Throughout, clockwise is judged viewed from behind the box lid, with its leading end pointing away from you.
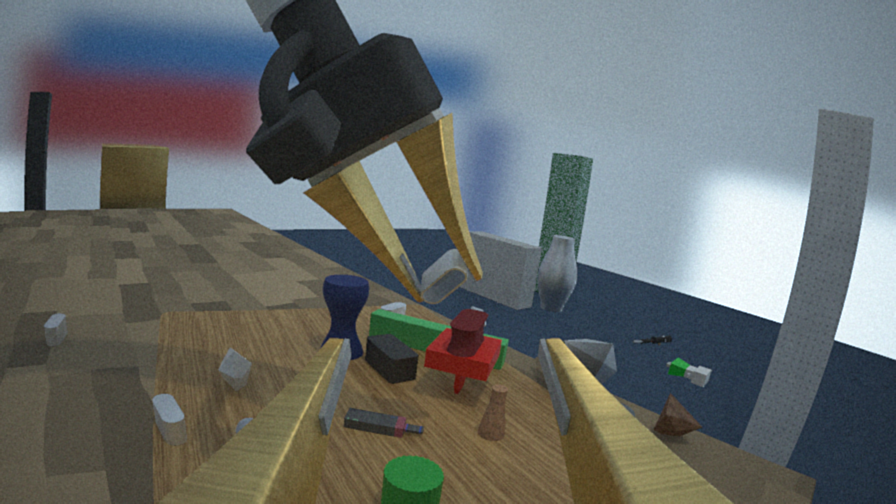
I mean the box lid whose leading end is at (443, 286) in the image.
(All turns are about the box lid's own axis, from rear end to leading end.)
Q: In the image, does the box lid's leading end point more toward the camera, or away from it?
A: Toward

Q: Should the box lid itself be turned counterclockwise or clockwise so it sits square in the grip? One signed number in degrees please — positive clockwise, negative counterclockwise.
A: -20.9
